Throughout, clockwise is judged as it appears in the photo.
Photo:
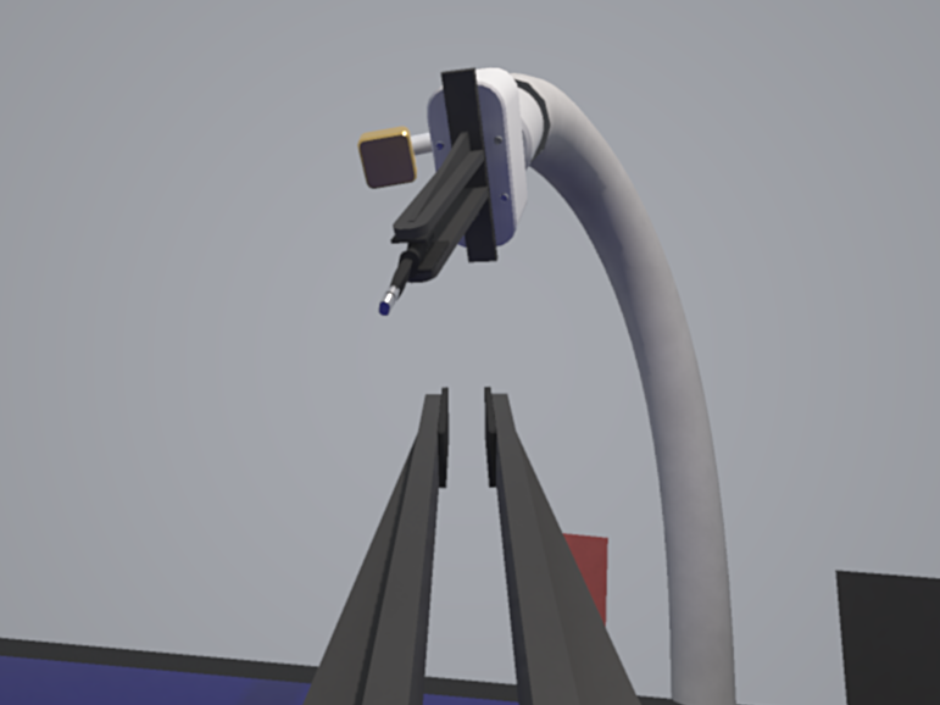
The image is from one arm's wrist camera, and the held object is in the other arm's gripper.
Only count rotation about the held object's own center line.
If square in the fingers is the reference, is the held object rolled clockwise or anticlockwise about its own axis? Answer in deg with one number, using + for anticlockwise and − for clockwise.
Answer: -23

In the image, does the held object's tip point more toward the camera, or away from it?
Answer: Toward
